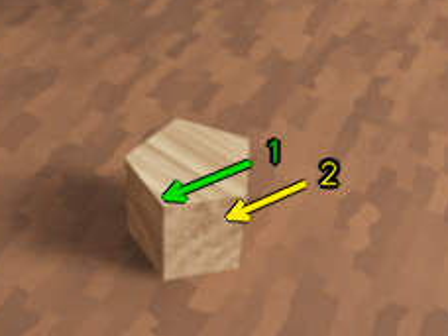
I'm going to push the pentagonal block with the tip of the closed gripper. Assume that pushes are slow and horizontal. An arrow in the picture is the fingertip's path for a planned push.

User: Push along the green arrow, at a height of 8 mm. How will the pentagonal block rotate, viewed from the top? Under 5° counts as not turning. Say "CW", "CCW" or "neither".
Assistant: CCW
